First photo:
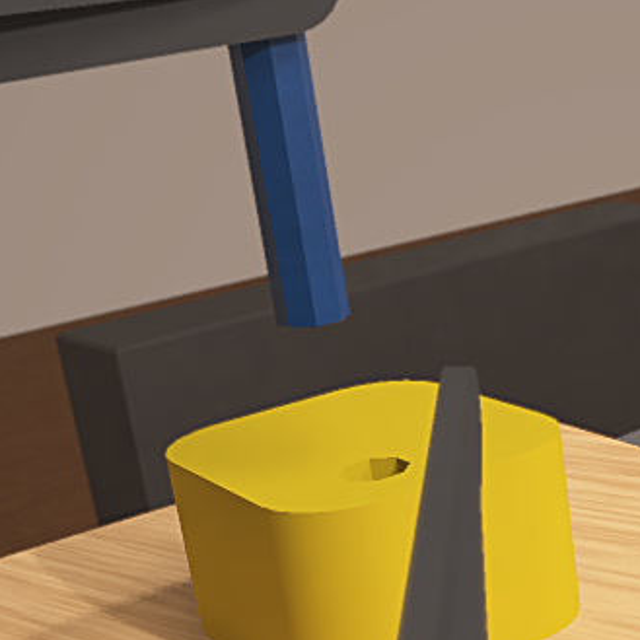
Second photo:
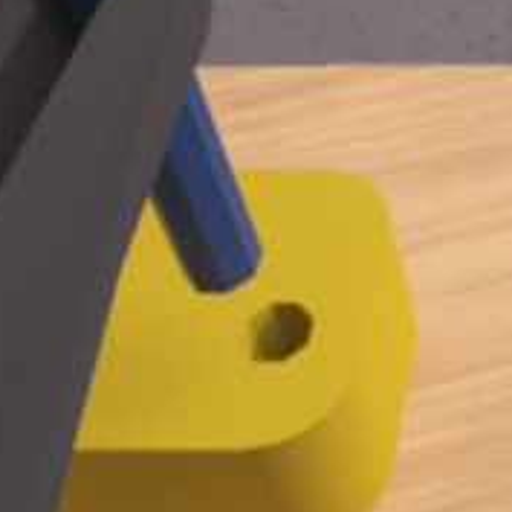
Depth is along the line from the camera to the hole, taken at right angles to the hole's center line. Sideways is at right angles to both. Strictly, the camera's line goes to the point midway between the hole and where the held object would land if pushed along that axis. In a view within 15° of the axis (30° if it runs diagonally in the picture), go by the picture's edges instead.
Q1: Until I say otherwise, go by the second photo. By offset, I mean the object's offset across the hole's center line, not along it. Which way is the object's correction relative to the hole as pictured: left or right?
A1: Right
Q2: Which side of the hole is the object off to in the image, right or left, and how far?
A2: Left, 2.7 mm
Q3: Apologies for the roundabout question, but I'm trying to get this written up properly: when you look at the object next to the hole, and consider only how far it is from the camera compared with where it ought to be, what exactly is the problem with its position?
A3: It's too close to the camera
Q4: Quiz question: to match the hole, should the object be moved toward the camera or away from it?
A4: Away from it
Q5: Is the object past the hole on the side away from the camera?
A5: No
